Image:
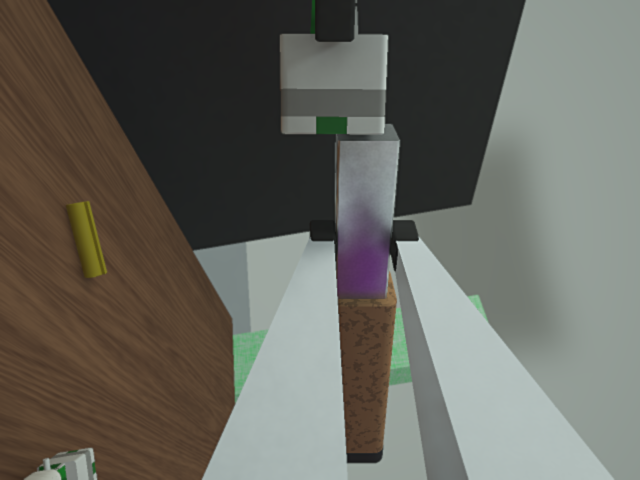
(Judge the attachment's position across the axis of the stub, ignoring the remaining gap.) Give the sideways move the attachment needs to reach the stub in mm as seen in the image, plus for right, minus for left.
+9.5 mm
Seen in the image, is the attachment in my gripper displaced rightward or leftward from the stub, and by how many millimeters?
Leftward, 9.5 mm
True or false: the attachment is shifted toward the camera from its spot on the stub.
True
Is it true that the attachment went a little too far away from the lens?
No
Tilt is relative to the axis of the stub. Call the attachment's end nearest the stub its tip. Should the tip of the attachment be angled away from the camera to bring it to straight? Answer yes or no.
yes
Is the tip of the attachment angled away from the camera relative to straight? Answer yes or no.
no
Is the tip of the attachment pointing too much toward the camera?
Yes
